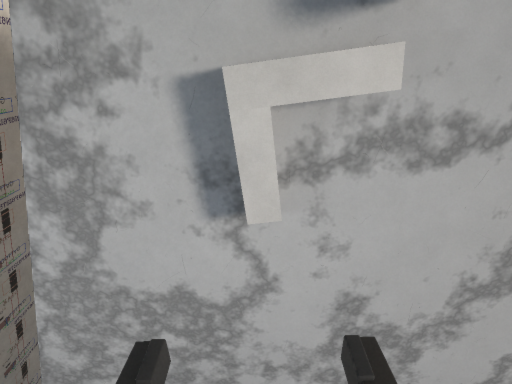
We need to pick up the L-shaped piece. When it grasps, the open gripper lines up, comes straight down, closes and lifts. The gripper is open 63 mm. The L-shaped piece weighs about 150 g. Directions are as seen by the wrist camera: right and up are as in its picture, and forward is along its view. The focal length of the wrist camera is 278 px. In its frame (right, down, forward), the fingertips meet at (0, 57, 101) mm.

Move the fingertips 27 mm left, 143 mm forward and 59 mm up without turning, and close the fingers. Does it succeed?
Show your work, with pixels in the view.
Open fingertips: (188, 190) and (260, 188)
Their height above the table: 7 mm
Way in: a finger hits the L-shaped piece at (266, 192).
Answer: No
